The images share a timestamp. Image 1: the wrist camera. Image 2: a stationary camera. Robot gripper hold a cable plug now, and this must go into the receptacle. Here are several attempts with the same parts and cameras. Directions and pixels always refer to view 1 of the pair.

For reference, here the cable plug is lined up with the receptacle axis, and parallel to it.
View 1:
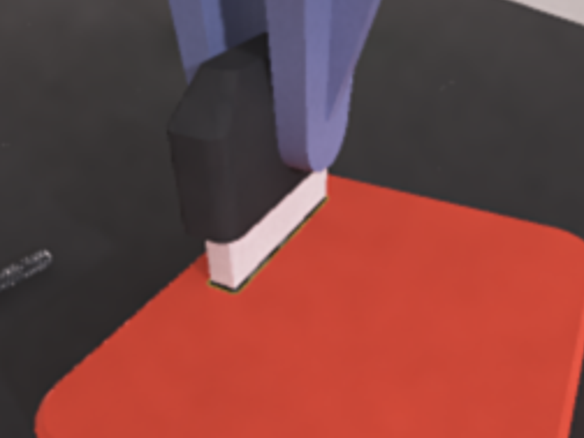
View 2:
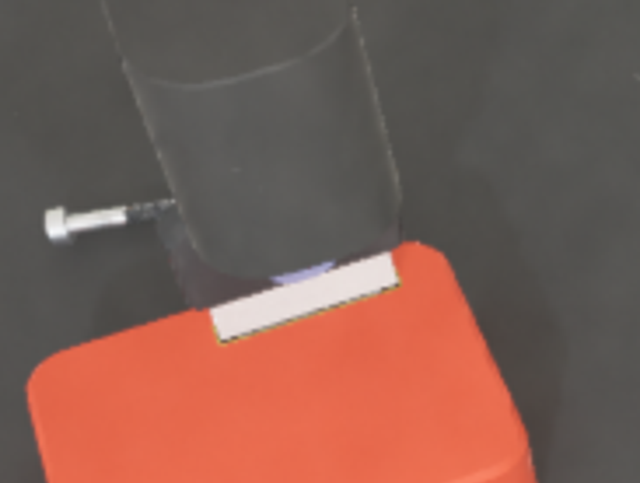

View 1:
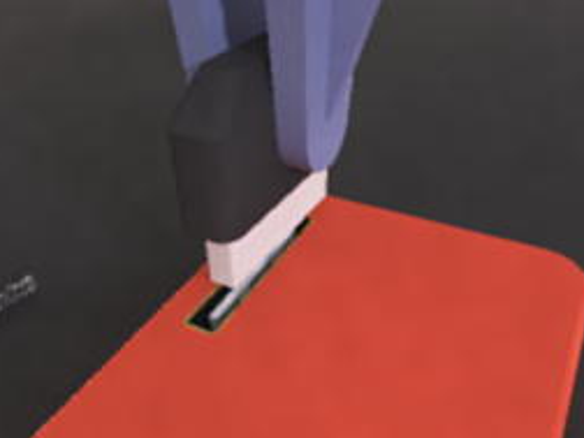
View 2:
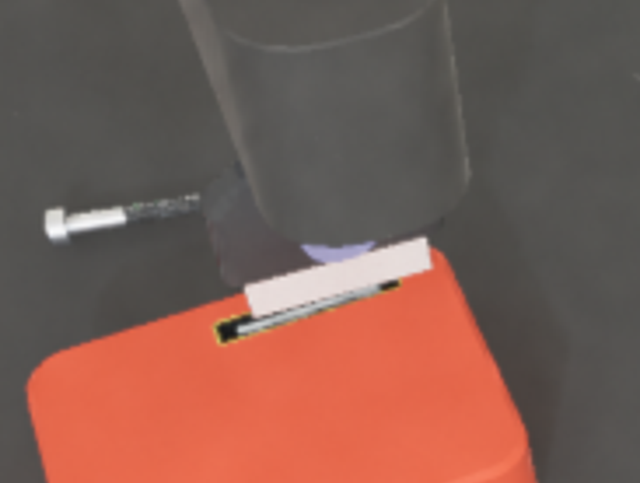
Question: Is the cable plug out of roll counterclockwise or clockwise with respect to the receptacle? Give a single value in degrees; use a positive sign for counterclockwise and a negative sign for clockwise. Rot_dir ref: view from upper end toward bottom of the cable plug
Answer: 0
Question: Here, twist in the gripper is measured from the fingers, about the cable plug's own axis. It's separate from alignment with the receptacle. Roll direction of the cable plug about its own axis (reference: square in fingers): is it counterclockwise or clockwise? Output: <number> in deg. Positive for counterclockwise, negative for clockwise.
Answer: 0
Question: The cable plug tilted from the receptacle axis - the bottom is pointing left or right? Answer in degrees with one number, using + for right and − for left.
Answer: -2
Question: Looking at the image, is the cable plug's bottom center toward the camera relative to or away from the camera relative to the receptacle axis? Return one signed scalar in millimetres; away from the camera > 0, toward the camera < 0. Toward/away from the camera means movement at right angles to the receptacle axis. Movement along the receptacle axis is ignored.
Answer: 5.6
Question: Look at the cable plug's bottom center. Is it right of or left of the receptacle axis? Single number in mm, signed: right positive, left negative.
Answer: 3.9
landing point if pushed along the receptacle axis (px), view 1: [275, 244]
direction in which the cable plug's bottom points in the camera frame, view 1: [0.02, 0.76, 0.65]

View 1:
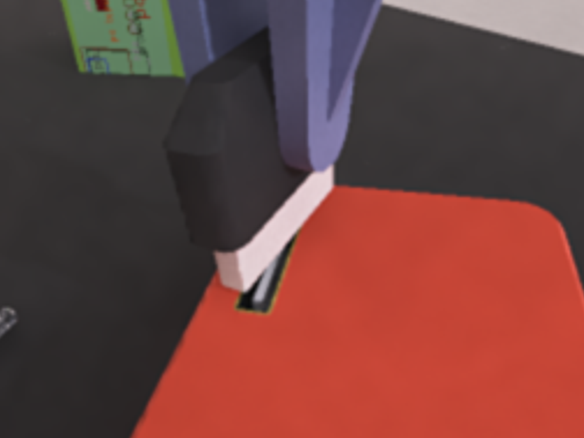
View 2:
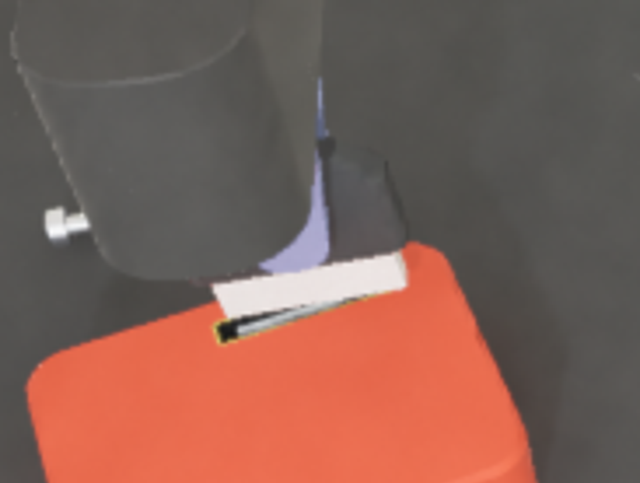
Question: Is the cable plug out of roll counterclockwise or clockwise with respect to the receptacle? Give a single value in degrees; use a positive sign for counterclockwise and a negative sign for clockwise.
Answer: -17
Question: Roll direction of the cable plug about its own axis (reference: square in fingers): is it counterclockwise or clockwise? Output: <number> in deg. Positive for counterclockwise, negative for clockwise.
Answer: 0
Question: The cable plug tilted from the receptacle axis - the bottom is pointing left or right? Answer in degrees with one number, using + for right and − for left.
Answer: 5
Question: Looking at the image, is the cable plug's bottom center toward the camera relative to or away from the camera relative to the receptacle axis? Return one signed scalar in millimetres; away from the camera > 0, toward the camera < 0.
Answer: 2.0
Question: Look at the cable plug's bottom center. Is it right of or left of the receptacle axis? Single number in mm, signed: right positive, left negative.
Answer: 1.4
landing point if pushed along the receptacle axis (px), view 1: [283, 243]
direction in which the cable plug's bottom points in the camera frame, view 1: [0.11, 0.72, 0.68]

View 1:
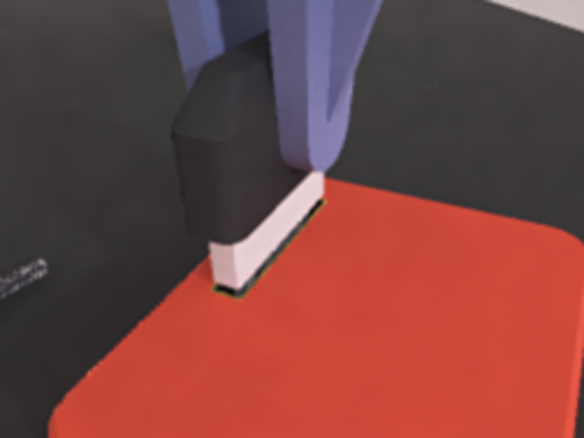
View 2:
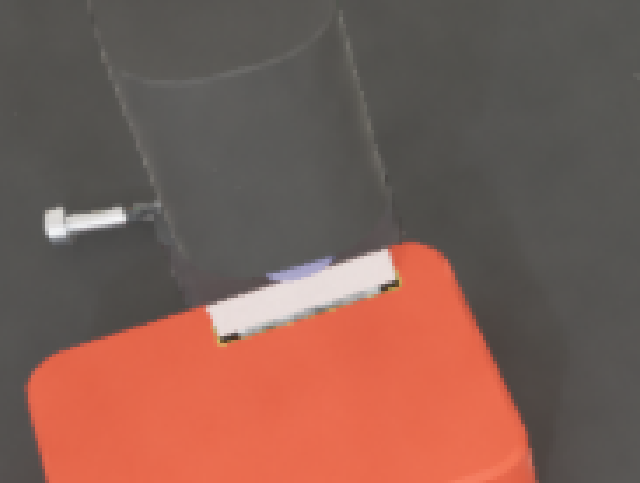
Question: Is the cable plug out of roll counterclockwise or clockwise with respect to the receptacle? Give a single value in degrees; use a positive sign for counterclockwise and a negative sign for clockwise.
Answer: 0
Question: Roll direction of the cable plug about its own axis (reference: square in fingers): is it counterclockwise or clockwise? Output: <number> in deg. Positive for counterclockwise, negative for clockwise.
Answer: 2
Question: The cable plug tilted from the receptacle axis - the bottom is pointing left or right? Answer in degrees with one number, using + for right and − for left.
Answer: 0
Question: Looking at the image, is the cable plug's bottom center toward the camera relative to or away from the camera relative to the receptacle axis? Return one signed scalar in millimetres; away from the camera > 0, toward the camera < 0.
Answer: -0.1
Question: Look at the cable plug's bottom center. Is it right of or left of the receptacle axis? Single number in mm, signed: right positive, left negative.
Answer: 0.0
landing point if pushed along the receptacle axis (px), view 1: [274, 240]
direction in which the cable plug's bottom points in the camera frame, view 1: [0.02, 0.76, 0.65]
